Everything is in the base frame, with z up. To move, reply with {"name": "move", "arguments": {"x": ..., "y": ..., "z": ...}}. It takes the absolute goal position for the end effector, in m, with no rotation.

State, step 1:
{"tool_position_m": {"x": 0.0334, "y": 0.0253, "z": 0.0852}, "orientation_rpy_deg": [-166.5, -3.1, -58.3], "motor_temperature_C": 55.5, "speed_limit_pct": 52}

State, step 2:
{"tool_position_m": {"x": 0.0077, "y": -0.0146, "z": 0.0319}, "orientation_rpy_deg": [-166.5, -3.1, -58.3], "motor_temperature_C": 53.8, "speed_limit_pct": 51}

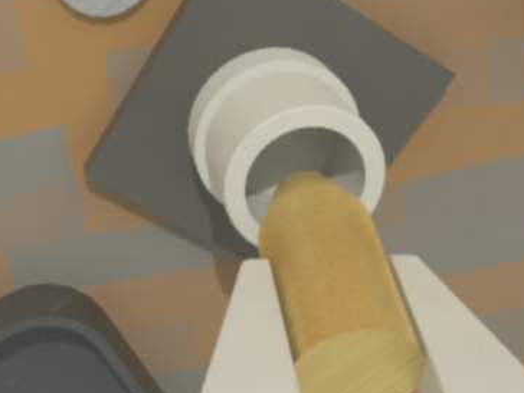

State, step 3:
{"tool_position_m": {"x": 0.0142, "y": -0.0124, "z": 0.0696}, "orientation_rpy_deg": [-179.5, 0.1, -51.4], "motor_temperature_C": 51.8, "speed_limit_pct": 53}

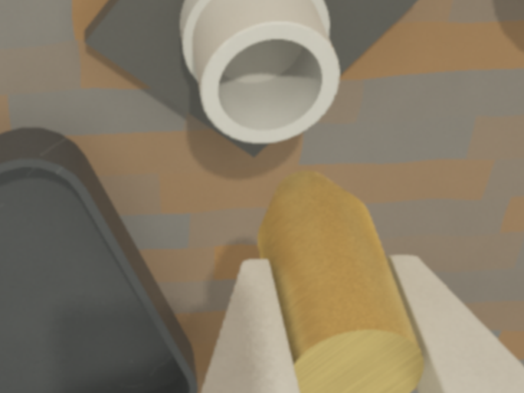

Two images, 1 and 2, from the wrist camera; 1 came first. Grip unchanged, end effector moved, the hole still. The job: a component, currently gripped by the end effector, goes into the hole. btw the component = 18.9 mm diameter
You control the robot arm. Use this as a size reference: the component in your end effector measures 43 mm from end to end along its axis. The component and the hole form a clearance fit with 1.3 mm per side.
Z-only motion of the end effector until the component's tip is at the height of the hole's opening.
{"name": "move", "arguments": {"x": 0.0142, "y": -0.0124, "z": 0.0311}}

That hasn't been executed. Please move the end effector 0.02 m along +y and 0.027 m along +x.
{"name": "move", "arguments": {"x": 0.0412, "y": 0.0076, "z": 0.0696}}
